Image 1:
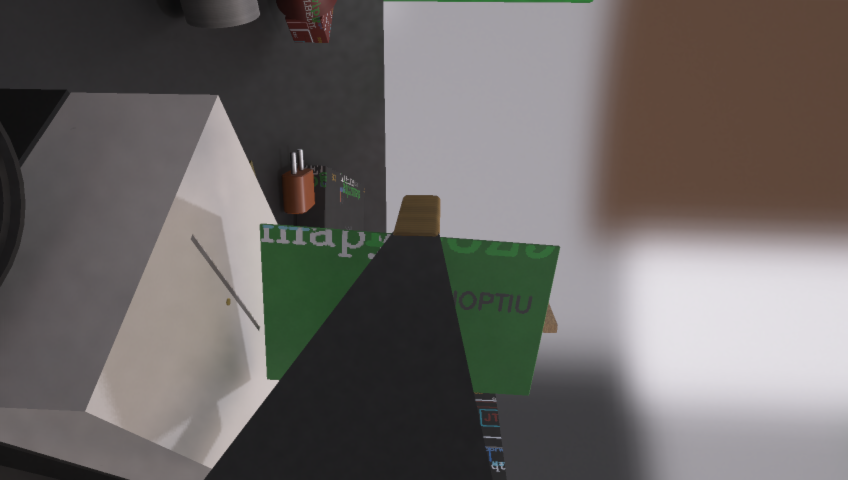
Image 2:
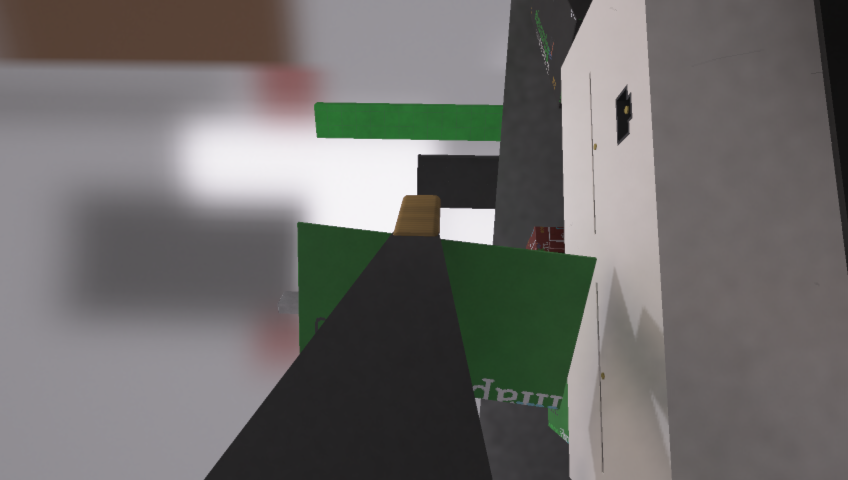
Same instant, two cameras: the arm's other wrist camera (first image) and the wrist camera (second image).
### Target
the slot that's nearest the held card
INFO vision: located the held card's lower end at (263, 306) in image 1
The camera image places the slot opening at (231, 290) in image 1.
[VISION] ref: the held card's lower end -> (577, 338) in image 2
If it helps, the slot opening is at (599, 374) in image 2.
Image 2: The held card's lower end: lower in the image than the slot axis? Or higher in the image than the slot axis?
higher

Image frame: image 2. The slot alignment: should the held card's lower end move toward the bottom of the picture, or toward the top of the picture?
down

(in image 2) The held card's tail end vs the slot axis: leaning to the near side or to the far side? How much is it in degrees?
0°

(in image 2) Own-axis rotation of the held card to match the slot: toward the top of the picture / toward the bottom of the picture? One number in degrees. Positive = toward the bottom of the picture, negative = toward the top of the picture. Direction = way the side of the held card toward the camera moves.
-33

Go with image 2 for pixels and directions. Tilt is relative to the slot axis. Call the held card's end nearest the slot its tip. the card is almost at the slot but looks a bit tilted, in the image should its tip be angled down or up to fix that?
its tip should be angled up.
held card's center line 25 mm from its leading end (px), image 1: (346, 312)
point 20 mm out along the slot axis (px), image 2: (531, 372)
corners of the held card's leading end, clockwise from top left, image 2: (595, 261), (596, 263), (560, 406), (560, 404)
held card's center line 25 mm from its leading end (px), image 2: (494, 327)
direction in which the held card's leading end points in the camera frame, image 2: [0.99, 0.12, -0.06]
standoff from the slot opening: 6 mm
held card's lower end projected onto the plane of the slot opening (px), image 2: (598, 339)
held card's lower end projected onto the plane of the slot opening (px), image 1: (243, 305)
